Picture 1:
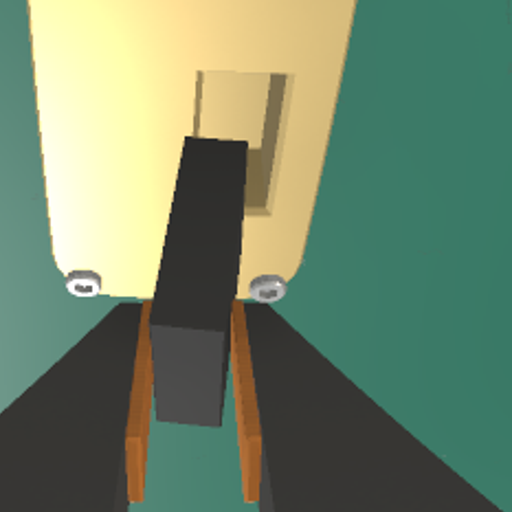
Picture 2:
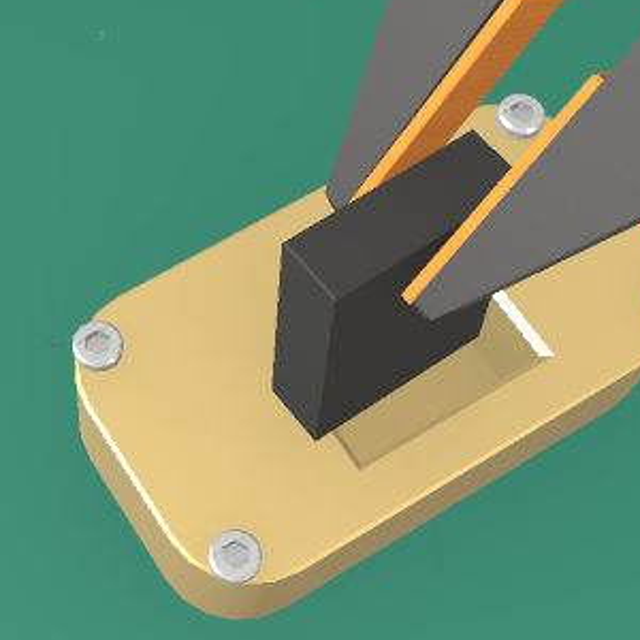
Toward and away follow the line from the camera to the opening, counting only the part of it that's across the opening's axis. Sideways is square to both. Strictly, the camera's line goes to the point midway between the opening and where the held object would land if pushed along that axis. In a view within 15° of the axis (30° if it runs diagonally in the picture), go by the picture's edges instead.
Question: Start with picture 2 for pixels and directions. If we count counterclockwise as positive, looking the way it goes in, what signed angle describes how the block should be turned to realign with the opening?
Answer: -3°
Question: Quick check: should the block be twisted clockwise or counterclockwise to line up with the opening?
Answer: clockwise
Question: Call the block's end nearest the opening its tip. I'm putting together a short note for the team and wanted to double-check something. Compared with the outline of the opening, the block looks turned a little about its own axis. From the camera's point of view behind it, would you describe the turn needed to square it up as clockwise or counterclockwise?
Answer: Clockwise
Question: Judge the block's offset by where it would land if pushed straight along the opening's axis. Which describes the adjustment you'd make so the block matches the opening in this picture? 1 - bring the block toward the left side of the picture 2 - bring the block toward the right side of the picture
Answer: 2
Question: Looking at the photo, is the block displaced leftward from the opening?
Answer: Yes
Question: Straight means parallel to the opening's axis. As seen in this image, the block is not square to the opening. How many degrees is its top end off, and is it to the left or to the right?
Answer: 6 degrees, to the left
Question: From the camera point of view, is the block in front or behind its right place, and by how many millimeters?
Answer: In front, 4.2 mm
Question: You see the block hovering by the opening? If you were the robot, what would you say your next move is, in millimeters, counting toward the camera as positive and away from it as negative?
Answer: -4.2 mm
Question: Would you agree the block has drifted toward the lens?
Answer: Yes
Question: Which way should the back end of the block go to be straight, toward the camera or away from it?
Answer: Toward the camera, by 4°.
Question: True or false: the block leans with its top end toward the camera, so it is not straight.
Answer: False
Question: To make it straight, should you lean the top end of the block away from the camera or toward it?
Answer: toward
